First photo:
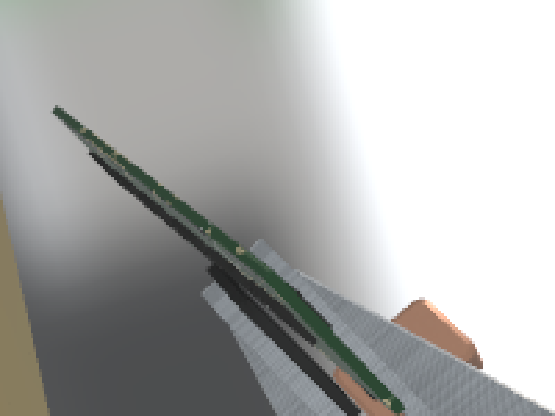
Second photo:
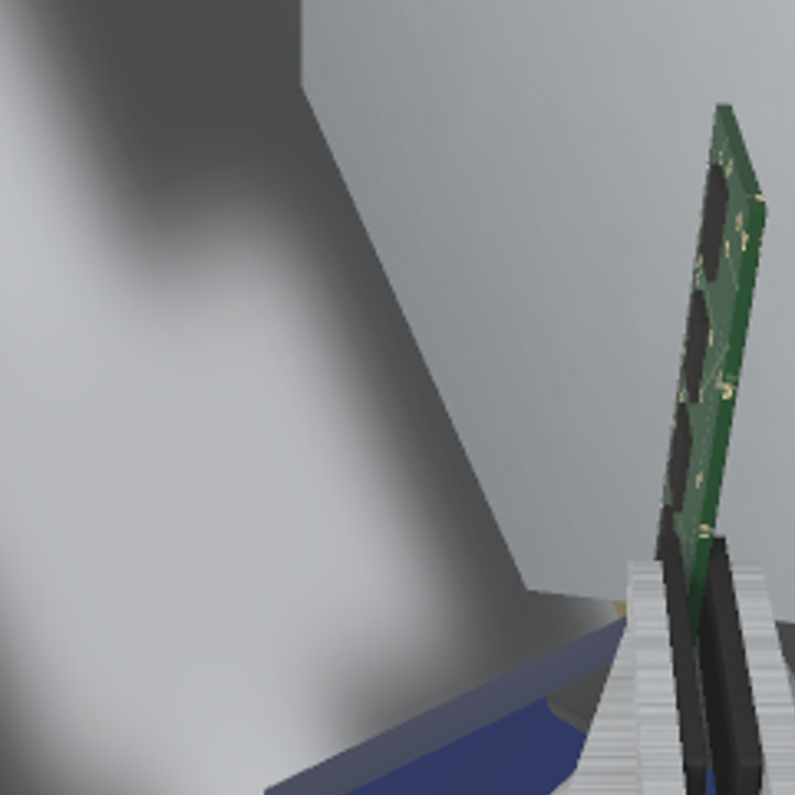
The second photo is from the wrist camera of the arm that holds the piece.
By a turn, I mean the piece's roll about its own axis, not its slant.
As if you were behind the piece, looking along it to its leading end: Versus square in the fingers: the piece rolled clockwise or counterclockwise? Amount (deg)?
Clockwise, 4.3°
